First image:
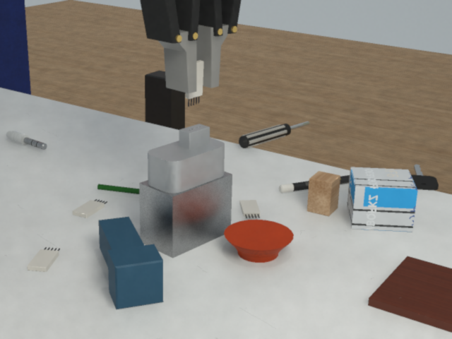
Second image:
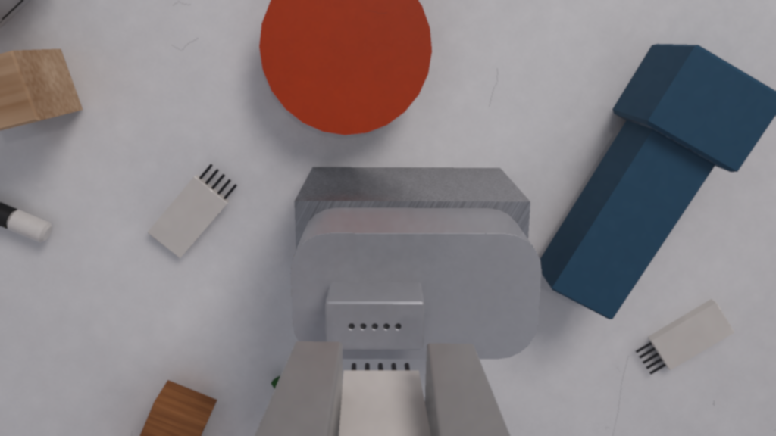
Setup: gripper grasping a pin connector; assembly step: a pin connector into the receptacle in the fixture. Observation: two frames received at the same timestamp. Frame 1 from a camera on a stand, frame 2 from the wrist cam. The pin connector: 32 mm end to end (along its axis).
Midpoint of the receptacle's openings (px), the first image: (194, 128)
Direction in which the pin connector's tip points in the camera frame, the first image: [-0.05, 0.91, 0.42]
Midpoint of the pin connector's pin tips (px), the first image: (193, 104)
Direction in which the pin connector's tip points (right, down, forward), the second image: [-0.03, -0.19, 0.98]

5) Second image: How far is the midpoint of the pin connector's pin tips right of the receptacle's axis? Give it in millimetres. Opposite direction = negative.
+1.3

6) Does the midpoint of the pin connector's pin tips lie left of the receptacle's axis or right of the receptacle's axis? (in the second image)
Right
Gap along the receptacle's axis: 18.2 mm
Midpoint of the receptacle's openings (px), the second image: (374, 326)
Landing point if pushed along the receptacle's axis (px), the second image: (380, 326)
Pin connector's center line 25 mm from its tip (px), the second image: (384, 430)
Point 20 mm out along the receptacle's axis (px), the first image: (194, 102)

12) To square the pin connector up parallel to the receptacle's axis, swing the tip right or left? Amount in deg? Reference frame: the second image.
Right, 1 degree

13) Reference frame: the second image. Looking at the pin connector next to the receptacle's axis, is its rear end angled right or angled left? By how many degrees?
Right, 1 degree
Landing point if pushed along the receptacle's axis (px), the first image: (193, 128)
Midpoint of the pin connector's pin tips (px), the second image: (380, 365)
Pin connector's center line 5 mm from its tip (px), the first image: (193, 98)

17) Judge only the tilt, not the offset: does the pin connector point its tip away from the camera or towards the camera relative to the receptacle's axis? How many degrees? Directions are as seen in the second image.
Away, 4 degrees
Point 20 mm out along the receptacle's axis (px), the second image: (373, 370)
